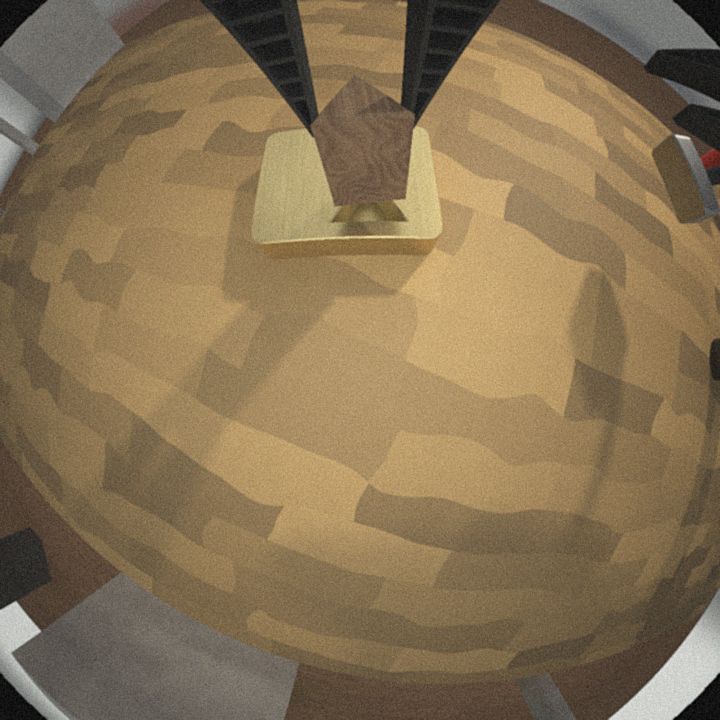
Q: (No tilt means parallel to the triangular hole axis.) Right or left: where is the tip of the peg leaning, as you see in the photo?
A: right
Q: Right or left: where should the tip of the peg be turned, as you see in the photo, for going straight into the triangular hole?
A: left
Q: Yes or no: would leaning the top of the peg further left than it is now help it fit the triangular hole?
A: no
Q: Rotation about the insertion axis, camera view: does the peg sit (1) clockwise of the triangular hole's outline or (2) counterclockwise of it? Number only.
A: 2
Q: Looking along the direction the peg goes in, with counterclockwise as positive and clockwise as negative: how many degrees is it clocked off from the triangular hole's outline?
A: 5.1°
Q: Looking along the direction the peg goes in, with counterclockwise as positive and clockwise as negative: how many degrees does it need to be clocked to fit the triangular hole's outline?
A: -5.1°
